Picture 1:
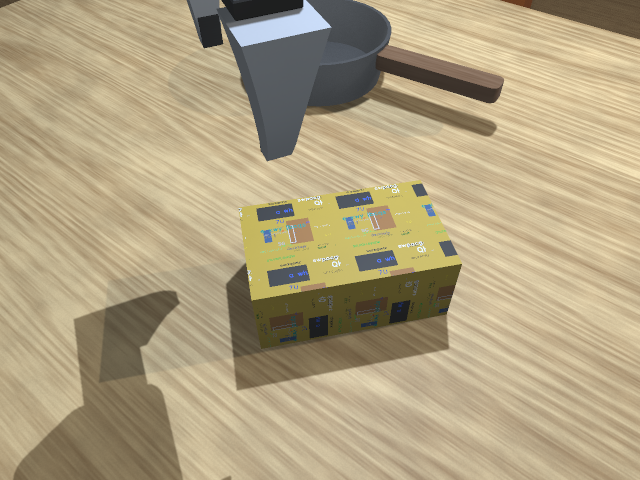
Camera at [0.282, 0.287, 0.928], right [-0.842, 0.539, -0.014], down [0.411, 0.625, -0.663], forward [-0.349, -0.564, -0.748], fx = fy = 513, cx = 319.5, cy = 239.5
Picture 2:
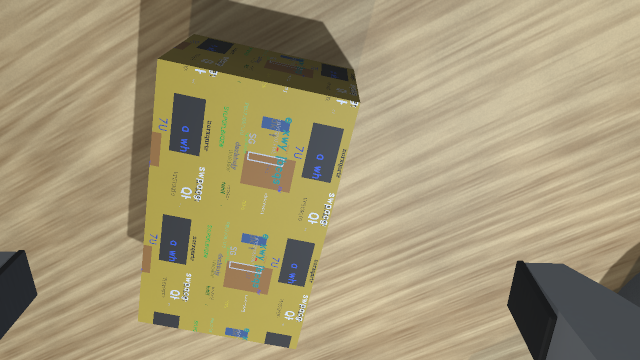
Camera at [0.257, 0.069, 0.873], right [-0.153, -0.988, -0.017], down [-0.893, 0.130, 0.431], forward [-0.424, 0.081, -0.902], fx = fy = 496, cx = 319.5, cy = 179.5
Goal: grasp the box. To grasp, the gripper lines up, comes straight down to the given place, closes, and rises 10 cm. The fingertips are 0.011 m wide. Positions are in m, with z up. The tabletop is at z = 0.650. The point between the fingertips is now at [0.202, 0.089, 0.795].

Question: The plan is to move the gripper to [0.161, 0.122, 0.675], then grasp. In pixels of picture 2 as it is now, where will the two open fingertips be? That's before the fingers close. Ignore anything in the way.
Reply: [141, 194] and [345, 198]

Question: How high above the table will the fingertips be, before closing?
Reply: 0.025 m

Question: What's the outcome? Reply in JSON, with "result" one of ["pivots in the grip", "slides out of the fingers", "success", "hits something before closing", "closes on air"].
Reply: {"result": "success"}

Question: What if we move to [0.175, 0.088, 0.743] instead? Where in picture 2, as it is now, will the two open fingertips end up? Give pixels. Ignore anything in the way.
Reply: [159, 242] and [456, 248]
